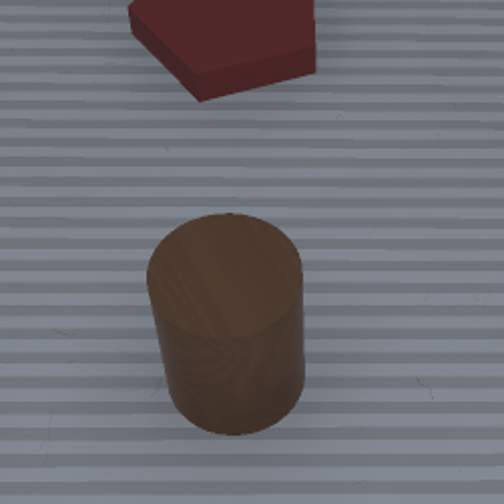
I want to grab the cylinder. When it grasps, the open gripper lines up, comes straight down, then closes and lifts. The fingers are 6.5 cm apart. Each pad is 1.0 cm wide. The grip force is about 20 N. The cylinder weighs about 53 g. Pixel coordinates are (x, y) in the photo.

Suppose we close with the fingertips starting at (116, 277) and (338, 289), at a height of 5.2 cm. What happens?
It's held firmly, and lifts cleanly.
